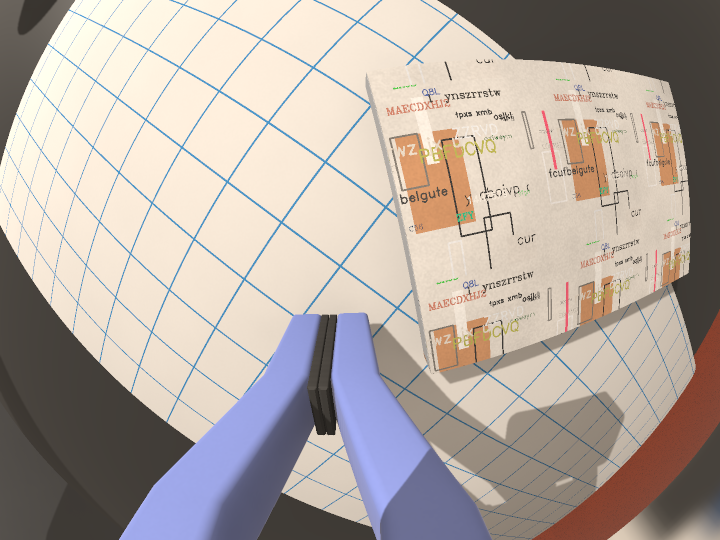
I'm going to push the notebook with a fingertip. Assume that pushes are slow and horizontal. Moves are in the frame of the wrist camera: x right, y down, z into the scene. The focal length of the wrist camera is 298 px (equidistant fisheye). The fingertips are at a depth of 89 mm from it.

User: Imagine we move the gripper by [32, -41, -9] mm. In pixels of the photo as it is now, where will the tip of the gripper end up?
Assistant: [444, 197]

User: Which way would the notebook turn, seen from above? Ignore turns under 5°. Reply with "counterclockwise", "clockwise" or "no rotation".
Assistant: clockwise
